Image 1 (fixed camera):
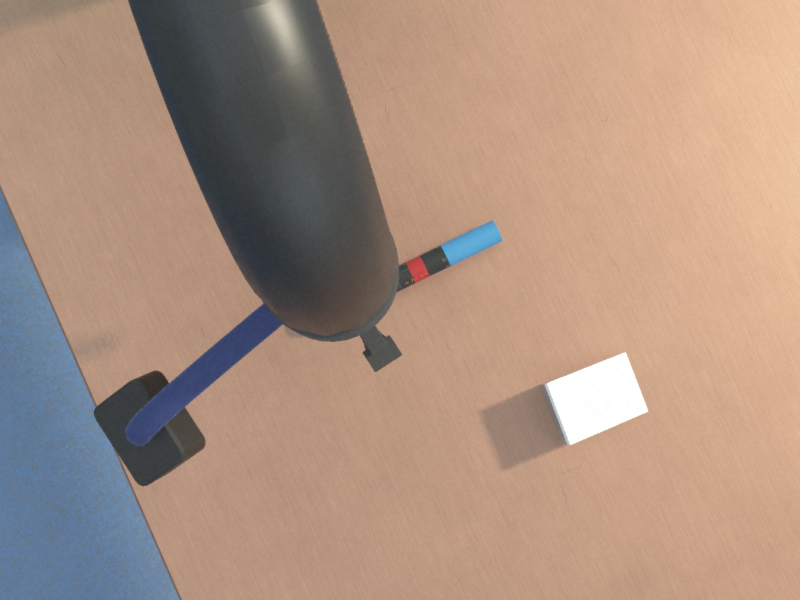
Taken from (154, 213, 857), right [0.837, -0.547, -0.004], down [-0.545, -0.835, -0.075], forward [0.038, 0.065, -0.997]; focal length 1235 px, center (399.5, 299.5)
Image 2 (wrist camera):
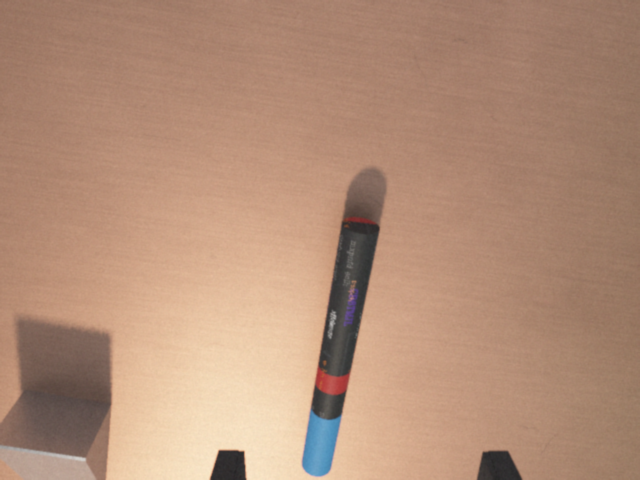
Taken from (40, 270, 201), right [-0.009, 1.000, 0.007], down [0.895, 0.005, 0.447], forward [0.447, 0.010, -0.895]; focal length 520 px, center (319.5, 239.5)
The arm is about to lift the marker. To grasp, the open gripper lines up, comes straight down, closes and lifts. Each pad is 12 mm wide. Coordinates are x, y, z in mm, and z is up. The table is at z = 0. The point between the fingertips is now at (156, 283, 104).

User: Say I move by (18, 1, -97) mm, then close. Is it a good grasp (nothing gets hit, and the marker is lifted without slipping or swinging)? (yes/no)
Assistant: yes

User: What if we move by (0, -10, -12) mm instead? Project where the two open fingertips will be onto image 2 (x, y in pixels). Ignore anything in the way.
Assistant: (216, 431) and (433, 432)

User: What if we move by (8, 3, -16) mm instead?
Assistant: (265, 441) and (471, 442)

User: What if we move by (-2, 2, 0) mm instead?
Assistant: (252, 459) and (487, 460)

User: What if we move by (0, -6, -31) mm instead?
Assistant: (240, 383) and (433, 384)
